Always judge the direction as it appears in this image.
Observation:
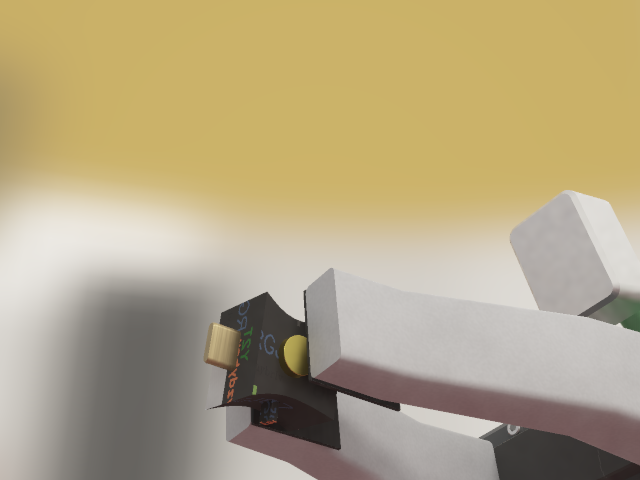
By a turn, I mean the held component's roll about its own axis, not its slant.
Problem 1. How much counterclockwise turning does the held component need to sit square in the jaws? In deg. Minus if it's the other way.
16
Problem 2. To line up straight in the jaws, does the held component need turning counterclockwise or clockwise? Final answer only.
Counterclockwise
